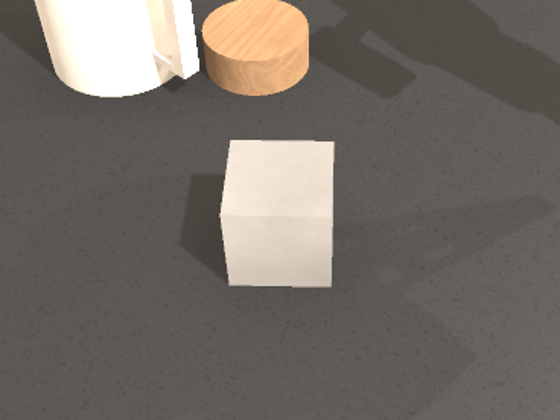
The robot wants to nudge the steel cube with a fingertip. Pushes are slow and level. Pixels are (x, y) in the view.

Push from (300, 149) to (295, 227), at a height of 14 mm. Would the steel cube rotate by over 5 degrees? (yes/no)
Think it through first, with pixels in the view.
In the view, it goes mostly down.
The center of mass is at (281, 213). Projected to the push's height, it's at (282, 229).
The push's line passes right of the center of mass.
Pushing down, right of the center of mass, turns it clockwise.
Answer: yes
